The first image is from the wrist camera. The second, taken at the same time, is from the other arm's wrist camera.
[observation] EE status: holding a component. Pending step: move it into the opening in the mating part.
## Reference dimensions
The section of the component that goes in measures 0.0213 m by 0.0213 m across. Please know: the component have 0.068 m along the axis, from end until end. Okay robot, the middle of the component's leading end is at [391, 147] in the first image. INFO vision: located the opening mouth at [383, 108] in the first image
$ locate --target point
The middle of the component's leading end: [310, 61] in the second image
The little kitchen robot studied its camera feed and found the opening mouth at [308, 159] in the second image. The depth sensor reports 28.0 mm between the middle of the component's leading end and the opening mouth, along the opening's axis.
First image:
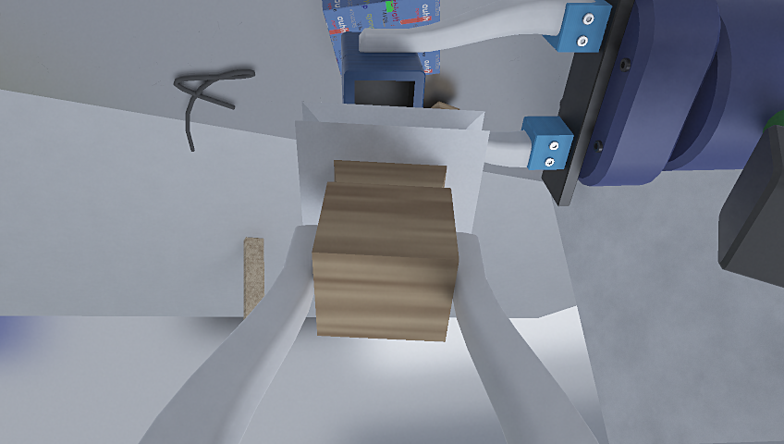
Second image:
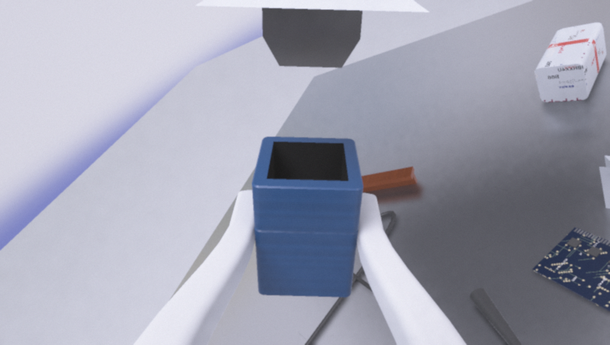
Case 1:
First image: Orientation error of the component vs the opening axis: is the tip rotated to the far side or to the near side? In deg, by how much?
2° to the far side

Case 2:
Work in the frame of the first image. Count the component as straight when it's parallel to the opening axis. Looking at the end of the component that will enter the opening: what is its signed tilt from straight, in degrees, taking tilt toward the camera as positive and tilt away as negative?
-2°

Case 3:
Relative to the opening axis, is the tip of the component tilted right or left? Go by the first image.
right
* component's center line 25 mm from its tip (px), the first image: [389, 191]
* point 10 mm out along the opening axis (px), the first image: [386, 121]
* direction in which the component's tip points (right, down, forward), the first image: [0.02, -0.62, 0.78]
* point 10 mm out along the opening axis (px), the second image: [309, 127]
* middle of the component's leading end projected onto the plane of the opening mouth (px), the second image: [308, 159]
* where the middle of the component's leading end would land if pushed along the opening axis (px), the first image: [383, 108]
